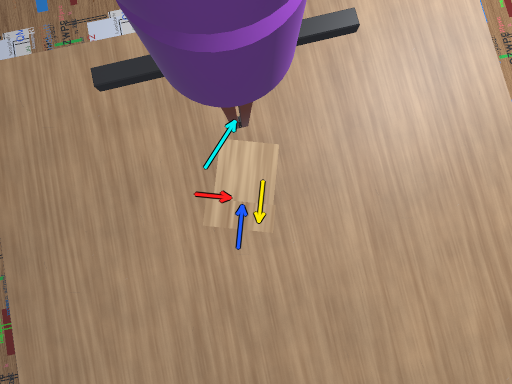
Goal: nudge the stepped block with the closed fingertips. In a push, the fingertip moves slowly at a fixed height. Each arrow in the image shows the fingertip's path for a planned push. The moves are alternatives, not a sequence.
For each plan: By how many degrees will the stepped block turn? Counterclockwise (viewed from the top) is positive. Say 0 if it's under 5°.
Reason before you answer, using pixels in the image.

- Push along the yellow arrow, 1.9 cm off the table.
Center of mass: [243, 199]
Path: [262, 181] to [258, 221]
Looking along the push, its line passes 1.7 cm left of the center of mass.
Pushing on the left turns it clockwise.
Answer: -27

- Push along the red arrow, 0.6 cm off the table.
Center of mass: [243, 199]
Path: [196, 194] to [229, 197]
Looking along the push, its line passes 0.1 cm left of the center of mass.
That leaves almost no lever to turn it.
Answer: 0
